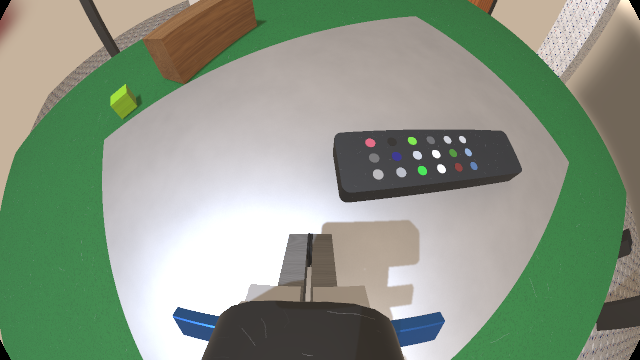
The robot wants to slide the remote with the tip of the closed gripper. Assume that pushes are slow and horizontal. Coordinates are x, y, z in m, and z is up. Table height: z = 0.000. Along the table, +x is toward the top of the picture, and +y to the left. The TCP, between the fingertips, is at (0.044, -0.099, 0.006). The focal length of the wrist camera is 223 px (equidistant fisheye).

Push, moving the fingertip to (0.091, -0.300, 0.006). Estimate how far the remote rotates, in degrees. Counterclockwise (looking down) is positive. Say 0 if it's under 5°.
0
